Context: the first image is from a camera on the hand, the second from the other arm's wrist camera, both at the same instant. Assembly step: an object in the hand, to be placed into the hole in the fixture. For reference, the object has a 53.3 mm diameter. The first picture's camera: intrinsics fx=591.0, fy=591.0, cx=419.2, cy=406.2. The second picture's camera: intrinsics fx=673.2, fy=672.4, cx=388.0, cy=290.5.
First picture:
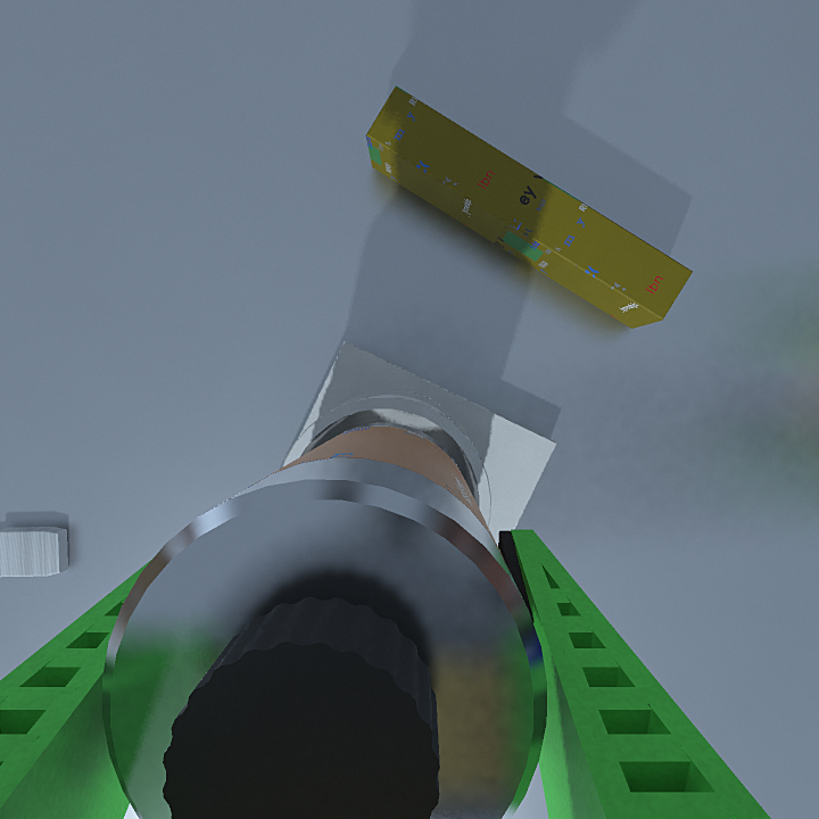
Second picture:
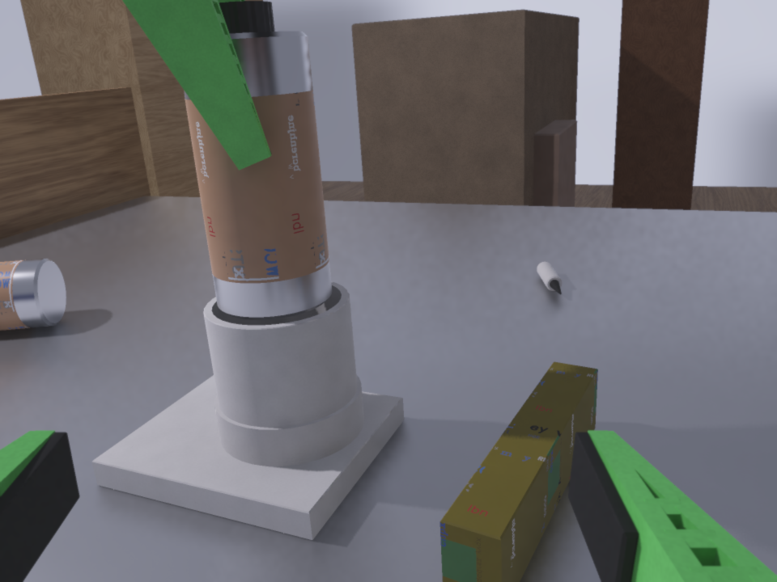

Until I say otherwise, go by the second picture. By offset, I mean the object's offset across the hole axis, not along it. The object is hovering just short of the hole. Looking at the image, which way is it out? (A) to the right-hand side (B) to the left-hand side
B
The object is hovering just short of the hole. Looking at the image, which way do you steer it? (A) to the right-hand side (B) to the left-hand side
A
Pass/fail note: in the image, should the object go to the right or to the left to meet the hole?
To the right
